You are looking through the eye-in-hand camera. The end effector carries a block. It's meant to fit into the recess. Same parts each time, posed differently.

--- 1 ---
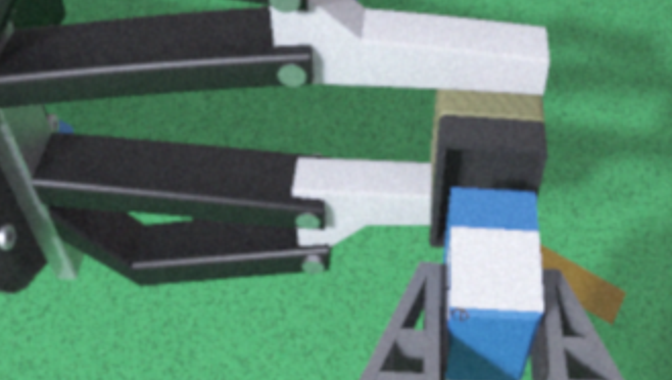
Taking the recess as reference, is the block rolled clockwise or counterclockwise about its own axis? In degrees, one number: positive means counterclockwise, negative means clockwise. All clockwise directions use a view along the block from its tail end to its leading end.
0

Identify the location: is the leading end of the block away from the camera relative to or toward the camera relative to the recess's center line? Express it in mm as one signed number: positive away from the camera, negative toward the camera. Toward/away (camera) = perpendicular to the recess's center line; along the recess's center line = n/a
0.0

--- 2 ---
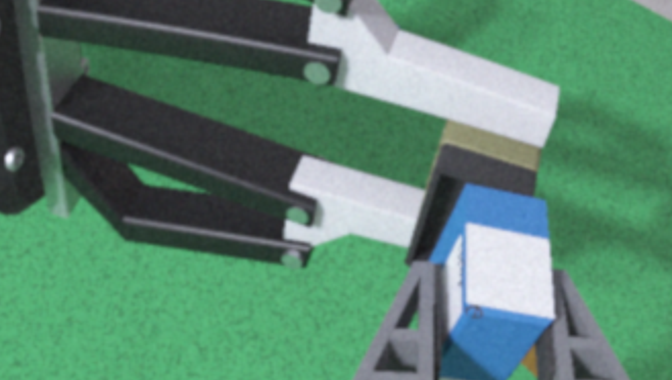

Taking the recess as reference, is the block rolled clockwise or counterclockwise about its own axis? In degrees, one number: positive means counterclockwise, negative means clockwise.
-3

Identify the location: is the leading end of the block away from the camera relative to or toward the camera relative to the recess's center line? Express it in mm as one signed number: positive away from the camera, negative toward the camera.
-9.3

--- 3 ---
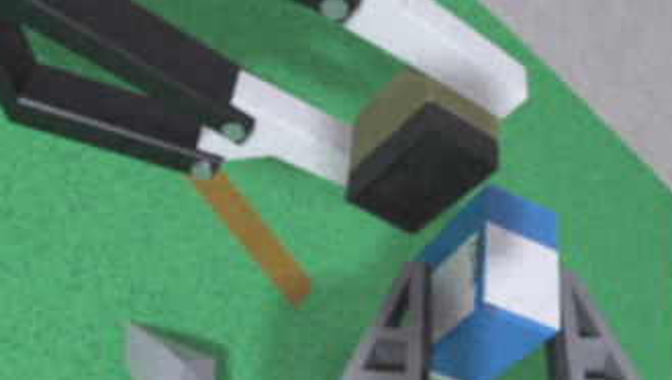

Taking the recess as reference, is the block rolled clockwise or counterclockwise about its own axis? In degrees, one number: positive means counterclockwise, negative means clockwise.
+8

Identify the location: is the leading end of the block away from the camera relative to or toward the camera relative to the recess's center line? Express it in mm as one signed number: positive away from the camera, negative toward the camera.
-11.2

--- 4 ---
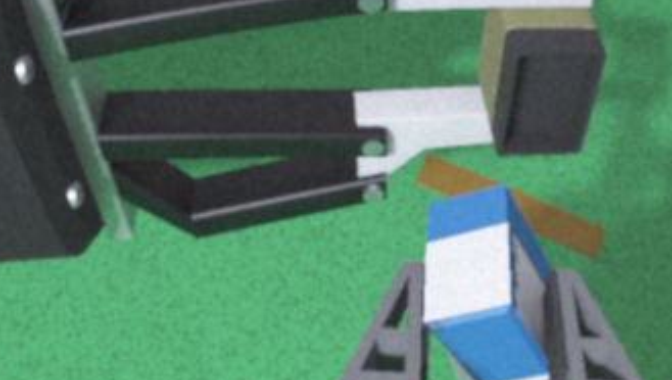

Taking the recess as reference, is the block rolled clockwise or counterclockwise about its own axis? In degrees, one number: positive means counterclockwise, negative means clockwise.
+28

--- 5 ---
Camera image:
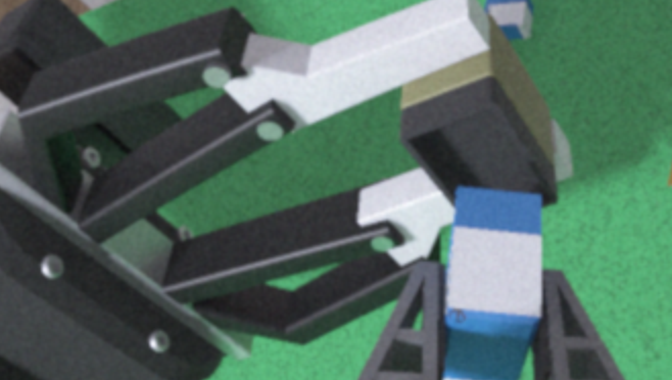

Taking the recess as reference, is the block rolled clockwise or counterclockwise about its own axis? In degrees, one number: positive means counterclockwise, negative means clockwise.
-32

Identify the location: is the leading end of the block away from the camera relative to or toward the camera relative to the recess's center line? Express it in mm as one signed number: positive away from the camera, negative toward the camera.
+3.7

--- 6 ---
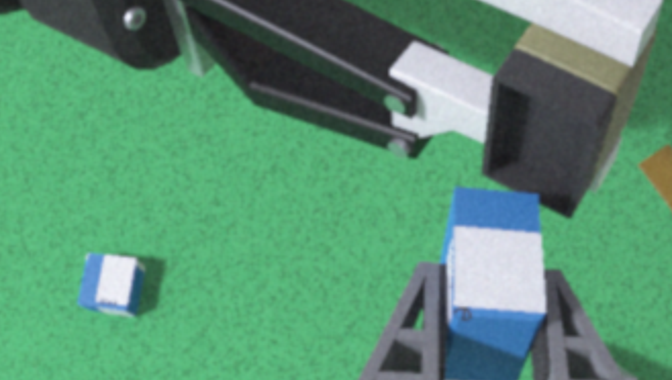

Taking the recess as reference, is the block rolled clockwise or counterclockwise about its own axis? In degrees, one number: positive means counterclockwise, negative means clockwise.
-3

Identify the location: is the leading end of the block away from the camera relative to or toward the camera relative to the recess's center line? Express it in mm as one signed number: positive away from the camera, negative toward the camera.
+12.6

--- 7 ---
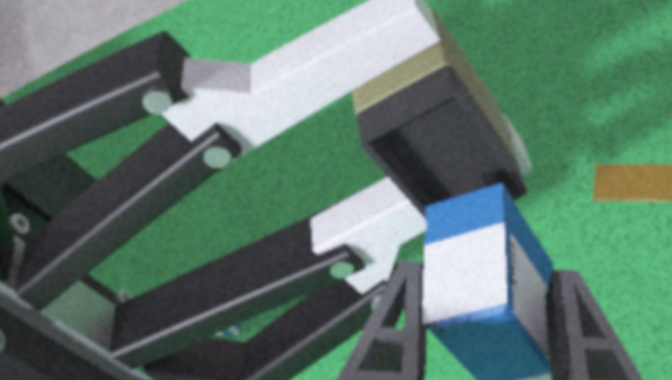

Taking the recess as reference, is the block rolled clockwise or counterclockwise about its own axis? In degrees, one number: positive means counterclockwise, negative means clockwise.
-2

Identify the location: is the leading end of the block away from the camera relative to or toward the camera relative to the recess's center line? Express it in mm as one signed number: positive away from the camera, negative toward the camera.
+10.5

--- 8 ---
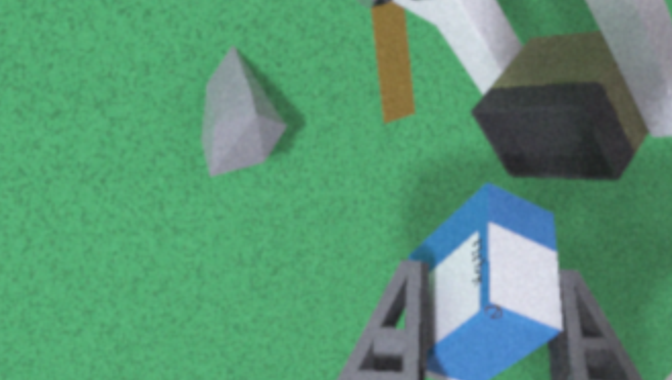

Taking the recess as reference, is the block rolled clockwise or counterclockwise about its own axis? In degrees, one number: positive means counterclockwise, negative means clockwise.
+23

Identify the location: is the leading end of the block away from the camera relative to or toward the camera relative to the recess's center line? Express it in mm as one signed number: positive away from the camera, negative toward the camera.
-4.4
